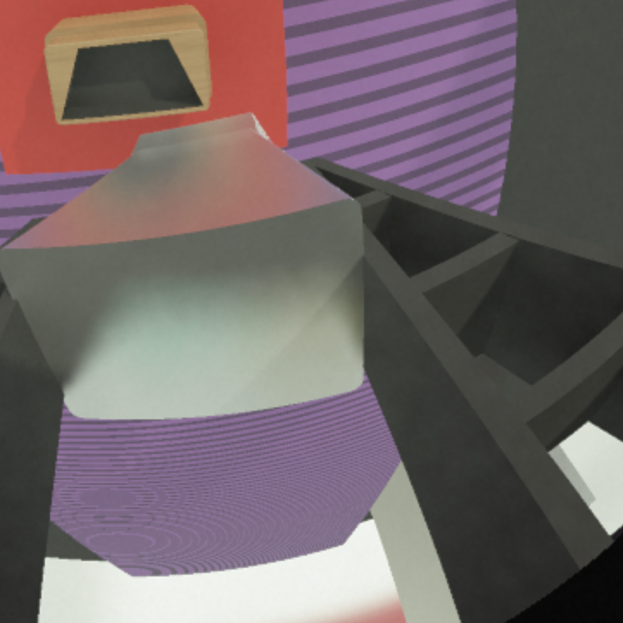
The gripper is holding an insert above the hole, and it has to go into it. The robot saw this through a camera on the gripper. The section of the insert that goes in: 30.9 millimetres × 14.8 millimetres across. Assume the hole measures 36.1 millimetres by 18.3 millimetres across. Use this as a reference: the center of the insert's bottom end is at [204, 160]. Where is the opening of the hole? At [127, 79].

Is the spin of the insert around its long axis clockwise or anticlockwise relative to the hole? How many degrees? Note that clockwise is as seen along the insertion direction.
anticlockwise, 8 degrees

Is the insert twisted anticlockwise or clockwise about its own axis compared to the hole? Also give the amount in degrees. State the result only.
anticlockwise, 8 degrees

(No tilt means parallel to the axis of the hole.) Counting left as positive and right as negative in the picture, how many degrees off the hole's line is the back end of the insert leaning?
8°

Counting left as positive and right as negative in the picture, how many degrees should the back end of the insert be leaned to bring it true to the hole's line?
-8°

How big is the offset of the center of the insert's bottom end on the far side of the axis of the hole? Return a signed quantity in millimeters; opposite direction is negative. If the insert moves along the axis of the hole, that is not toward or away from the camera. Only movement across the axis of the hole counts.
+6

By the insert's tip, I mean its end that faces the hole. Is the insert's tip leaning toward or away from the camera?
It's leaning away from the camera.

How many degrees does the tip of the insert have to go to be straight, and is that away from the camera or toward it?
6°, toward the camera

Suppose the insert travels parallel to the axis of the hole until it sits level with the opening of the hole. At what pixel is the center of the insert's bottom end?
[187, 96]
